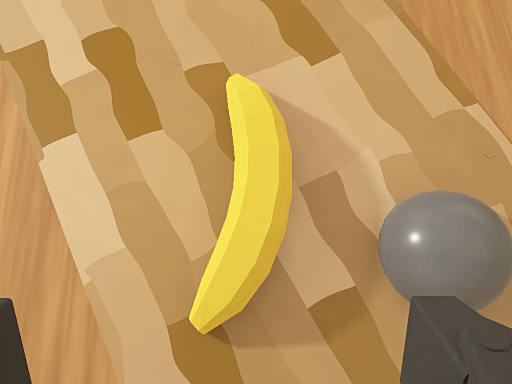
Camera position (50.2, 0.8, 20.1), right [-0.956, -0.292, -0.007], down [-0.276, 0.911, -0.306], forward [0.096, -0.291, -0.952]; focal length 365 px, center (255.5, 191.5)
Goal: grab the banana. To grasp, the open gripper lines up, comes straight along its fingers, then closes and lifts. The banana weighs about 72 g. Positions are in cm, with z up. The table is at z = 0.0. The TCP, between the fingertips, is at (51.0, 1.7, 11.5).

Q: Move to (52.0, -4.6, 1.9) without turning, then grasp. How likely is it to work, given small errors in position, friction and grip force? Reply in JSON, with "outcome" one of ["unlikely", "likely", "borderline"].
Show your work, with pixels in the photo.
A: Open fingertips: (176, 196) and (336, 195)
Their height above the table: 1.9 cm
Way in: clear.
The fingers overlap it by 1.9 cm from their tips.
Width at the pads: 3.2 cm
Once gripped, the pads press on it about 10° from head-on.
Weight: about 72 g
Center of mass: (251, 189)
The pads can hold that.
Answer: {"outcome": "likely"}

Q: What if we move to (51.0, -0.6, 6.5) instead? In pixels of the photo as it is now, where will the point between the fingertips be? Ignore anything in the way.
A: (249, 265)

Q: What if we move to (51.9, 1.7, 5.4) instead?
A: (210, 321)

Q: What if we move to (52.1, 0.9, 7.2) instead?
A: (206, 295)

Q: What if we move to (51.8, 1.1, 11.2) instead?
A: (190, 303)

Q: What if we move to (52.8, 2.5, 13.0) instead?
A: (90, 363)

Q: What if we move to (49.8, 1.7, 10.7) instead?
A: (263, 354)
